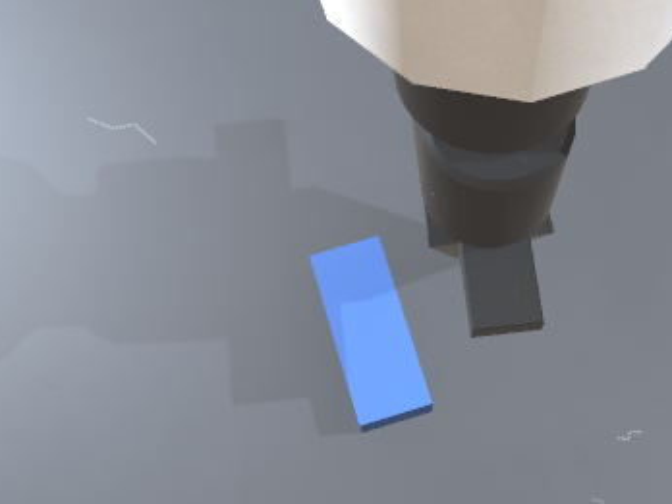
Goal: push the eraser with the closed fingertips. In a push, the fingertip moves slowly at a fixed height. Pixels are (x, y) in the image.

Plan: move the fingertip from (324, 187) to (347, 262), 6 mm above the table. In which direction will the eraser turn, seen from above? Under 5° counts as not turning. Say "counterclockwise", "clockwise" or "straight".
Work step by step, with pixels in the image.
In the image, it goes mostly down.
The center of mass is at (370, 333).
The push's line passes through the center of mass.
Pushing down, through the center of mass, slides it with almost no turn.
Answer: straight
